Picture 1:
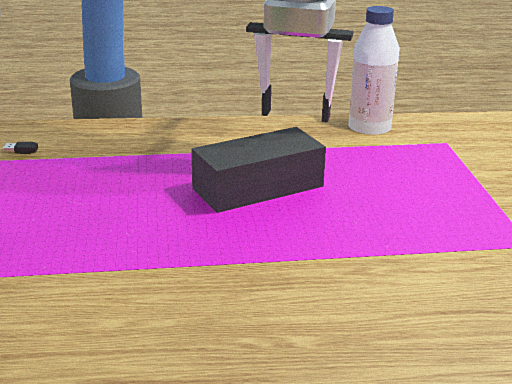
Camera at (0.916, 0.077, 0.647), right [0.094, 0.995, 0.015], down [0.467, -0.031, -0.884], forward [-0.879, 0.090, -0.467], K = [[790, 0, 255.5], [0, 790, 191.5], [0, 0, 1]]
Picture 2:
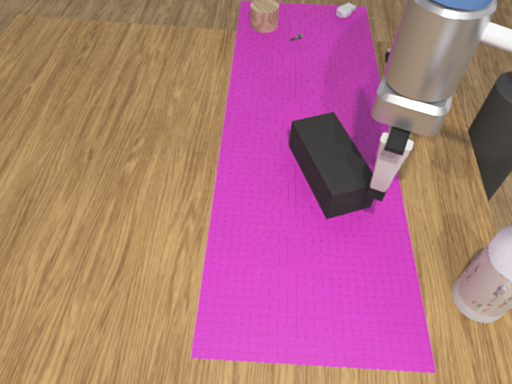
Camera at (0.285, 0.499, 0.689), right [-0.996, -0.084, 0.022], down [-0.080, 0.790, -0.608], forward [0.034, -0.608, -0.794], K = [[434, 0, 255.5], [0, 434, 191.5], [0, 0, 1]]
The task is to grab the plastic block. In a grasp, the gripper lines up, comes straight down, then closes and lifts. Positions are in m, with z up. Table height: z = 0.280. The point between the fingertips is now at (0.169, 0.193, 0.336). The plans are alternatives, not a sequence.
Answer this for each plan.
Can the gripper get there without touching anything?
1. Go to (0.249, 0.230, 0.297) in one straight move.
No
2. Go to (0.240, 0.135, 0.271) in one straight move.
No
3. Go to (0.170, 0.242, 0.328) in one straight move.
Yes
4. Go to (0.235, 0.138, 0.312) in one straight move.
No
